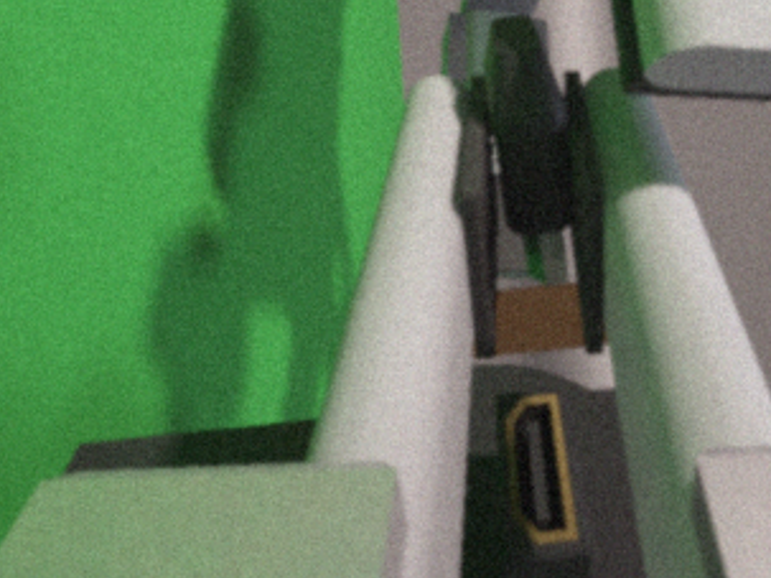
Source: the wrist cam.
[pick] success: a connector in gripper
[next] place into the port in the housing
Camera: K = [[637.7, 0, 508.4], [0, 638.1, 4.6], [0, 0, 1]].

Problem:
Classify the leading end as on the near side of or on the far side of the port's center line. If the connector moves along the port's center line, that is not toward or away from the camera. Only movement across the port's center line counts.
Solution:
far side
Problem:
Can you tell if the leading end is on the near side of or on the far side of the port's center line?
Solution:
far side
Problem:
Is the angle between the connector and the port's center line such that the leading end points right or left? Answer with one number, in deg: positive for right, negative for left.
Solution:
4
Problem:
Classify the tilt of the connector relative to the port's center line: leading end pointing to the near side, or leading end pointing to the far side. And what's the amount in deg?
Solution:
near side, 5°
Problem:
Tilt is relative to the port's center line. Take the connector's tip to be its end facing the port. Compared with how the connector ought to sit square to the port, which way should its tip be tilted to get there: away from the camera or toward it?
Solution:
Away from the camera
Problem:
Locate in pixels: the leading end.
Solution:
[542, 247]
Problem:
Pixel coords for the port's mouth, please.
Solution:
[537, 462]
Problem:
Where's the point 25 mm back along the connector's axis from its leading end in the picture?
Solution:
[518, 64]
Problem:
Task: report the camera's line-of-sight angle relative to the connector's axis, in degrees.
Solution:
52°
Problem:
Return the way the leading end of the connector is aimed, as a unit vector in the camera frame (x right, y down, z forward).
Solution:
[0.12, 0.95, 0.30]
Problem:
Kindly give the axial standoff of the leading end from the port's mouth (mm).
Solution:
20.2 mm
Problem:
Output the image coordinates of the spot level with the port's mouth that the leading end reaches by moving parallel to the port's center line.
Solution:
[547, 361]
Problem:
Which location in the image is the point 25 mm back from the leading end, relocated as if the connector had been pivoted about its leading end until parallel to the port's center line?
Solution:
[533, 71]
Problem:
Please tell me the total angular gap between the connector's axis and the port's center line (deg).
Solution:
6°
